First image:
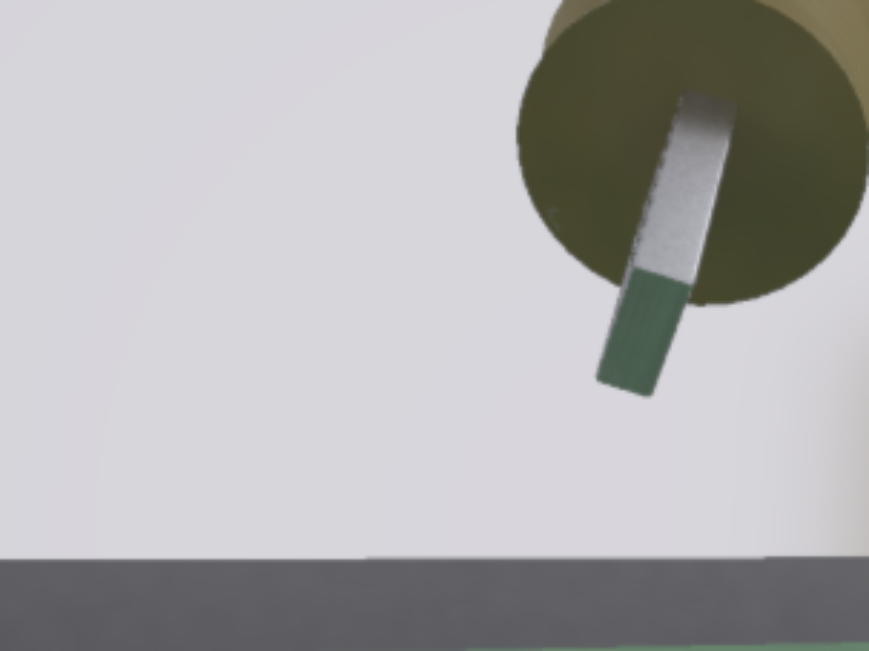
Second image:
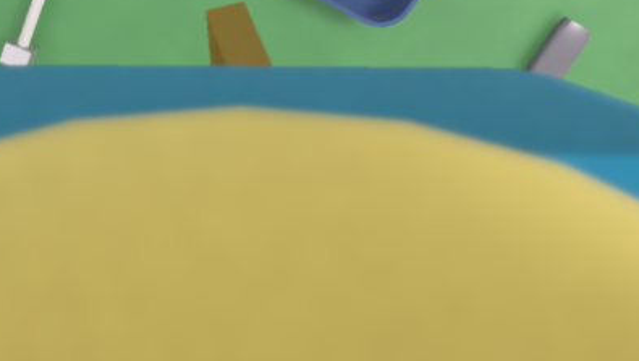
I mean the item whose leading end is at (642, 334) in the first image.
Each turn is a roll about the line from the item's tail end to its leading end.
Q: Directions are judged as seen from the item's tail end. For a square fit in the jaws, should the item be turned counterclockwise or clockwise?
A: Clockwise
